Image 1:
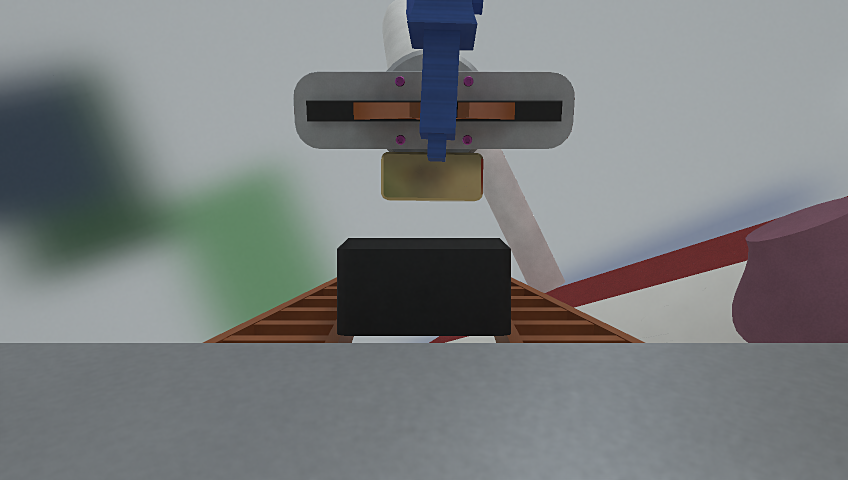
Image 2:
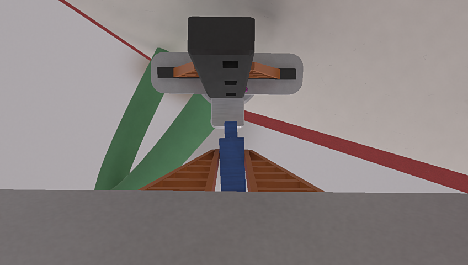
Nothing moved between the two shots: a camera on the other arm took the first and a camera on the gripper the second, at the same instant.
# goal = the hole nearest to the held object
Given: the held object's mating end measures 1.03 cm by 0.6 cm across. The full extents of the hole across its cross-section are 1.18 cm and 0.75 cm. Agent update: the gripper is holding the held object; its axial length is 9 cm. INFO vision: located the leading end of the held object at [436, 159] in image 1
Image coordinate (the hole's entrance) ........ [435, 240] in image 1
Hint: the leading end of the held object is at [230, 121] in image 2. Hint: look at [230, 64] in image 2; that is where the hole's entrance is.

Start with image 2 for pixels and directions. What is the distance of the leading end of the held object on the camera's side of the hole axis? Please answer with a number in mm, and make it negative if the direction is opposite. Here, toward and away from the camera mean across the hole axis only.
-4.5
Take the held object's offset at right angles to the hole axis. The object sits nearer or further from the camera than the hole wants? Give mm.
Further, 4.5 mm.
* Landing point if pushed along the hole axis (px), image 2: [230, 67]
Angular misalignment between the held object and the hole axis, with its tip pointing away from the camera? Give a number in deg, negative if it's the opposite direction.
-2
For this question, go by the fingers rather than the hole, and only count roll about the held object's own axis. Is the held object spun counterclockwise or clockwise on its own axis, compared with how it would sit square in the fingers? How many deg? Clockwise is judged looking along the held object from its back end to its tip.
2 degrees clockwise
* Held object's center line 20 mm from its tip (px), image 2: [231, 162]
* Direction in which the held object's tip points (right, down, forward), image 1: [-0.05, 1.00, 0.03]
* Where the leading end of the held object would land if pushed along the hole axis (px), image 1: [436, 240]
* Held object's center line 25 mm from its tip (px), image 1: [440, 84]
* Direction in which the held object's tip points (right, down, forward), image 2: [-0.04, -1.00, 0.01]
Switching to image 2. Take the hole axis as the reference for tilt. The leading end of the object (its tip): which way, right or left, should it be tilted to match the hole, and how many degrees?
Right, 3°
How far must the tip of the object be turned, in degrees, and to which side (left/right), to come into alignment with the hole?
3 degrees, right
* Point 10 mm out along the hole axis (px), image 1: [435, 211]
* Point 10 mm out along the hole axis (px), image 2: [230, 85]
